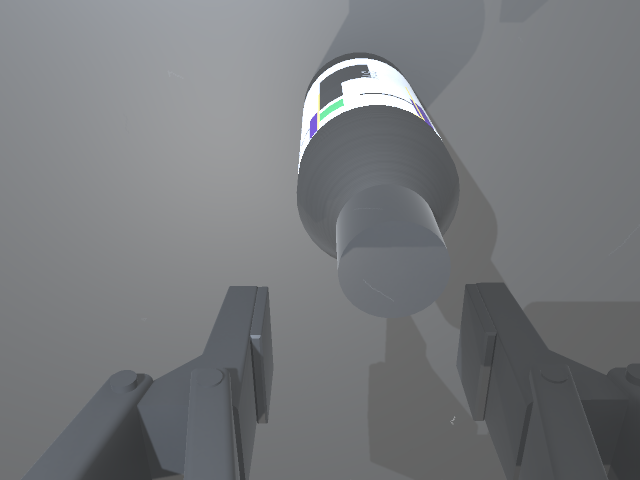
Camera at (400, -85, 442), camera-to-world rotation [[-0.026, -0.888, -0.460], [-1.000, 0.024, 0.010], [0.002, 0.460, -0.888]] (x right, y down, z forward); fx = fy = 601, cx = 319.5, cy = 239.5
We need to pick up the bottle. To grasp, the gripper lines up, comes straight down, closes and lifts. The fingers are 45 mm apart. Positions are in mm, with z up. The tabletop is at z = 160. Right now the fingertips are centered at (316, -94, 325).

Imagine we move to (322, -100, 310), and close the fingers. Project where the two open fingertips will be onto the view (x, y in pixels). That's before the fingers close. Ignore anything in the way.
(293, 274) and (470, 272)

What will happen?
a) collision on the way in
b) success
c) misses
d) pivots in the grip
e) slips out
b

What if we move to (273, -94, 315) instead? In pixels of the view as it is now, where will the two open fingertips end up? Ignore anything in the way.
(283, 431) and (440, 429)

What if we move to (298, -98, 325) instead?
(288, 386) and (466, 384)
